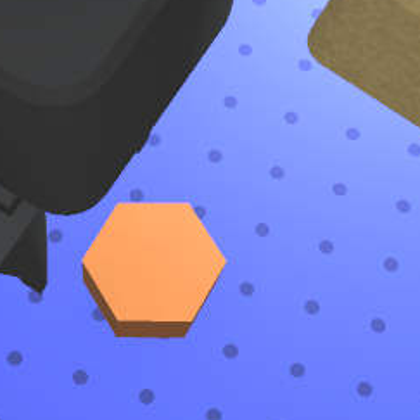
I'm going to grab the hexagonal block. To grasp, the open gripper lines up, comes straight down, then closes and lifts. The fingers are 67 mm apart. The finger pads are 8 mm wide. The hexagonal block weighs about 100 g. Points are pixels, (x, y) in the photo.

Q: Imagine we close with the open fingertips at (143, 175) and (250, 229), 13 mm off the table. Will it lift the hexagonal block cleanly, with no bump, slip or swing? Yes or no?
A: No
